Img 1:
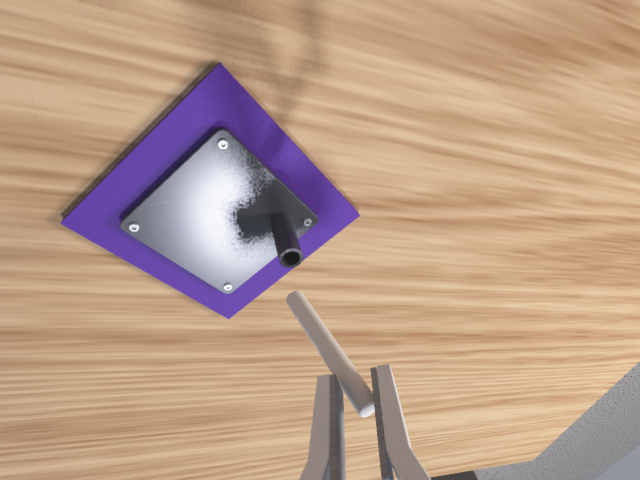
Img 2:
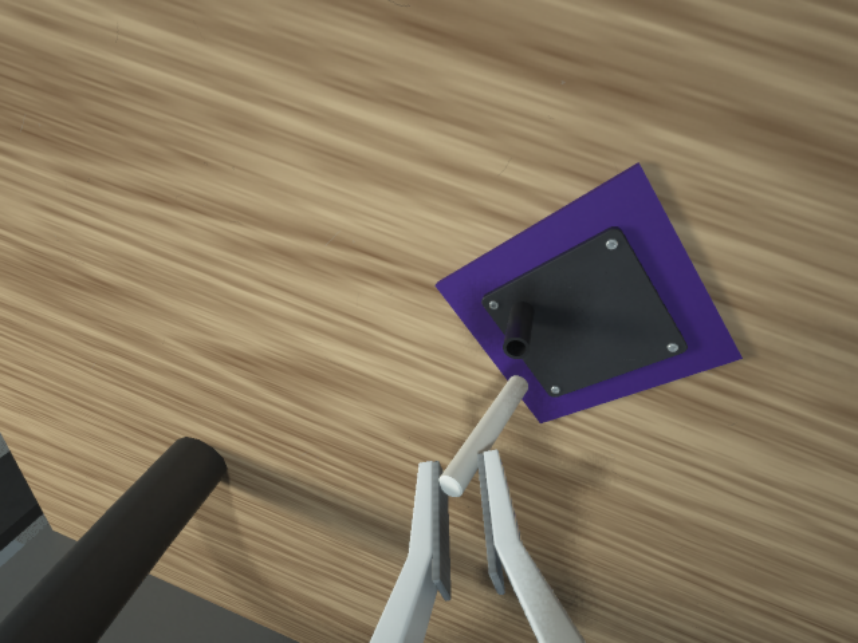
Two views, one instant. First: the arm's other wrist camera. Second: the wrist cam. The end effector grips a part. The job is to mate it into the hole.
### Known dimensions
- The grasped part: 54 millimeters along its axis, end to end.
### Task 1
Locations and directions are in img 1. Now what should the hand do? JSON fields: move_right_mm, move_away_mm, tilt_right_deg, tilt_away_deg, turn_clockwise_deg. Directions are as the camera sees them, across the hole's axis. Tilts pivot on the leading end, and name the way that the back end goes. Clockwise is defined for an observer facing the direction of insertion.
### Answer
{"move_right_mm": 3.3, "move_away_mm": -0.4, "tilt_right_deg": -15, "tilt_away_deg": -5, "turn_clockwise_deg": 0}
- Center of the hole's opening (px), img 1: [291, 258]
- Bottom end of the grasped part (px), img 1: [293, 296]
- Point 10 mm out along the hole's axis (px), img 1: [295, 272]
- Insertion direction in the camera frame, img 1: [-0.24, -0.59, 0.77]
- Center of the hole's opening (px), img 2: [516, 348]
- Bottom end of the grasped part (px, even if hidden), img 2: [519, 383]
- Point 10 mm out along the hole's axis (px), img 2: [513, 362]
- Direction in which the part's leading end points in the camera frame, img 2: [0.51, -0.42, 0.75]
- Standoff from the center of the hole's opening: 23.2 mm
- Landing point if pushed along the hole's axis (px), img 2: [524, 347]
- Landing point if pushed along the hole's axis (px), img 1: [284, 261]
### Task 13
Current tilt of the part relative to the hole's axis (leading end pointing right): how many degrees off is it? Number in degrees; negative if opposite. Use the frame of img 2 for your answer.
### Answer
16
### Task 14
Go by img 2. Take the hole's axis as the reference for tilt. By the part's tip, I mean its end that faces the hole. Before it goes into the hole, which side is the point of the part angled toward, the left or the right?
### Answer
It's angled toward the right.
